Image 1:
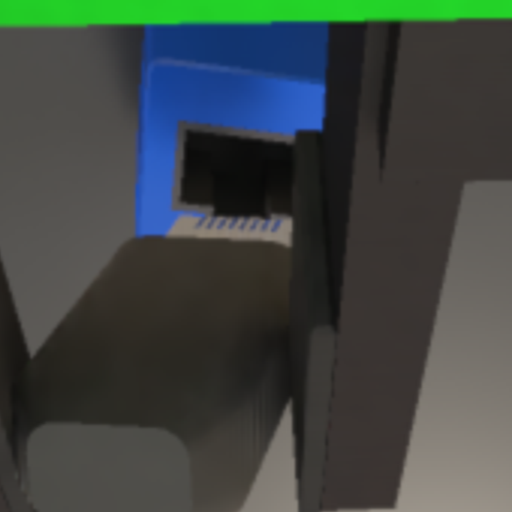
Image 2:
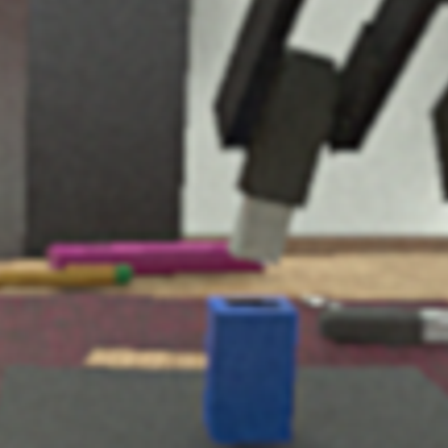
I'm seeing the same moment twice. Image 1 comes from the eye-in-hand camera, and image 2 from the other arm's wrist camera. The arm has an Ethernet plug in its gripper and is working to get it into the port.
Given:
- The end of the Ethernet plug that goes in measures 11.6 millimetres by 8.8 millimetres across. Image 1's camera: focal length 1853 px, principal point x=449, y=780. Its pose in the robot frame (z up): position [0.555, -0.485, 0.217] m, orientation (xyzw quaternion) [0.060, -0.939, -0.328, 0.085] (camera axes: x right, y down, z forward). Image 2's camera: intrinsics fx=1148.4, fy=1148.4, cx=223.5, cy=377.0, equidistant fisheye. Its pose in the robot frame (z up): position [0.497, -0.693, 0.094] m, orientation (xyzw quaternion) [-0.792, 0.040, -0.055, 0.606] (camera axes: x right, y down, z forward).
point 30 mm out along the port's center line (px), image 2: x=257, y=181
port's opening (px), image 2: x=252, y=303
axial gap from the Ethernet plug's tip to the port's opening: 10.9 mm
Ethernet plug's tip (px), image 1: x=244, y=253
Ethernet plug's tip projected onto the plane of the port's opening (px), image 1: x=240, y=207
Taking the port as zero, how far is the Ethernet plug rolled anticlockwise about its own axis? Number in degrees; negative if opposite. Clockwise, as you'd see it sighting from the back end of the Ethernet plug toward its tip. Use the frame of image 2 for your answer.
9
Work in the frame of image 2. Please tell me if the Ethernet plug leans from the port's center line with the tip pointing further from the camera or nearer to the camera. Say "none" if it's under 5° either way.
none
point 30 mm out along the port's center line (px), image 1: x=258, y=307
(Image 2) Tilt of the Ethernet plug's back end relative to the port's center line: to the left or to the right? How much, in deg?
13° right
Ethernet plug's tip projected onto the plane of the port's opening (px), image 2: x=251, y=300
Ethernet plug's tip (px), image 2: x=253, y=257
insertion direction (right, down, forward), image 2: [-0.04, 0.97, 0.26]
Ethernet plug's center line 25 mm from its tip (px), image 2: x=281, y=160
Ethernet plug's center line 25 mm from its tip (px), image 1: x=190, y=343
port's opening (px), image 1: x=246, y=174
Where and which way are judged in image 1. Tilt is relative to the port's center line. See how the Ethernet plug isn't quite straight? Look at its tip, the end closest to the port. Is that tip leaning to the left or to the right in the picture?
Right
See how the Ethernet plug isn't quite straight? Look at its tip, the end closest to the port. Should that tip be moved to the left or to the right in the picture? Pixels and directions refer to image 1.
Left
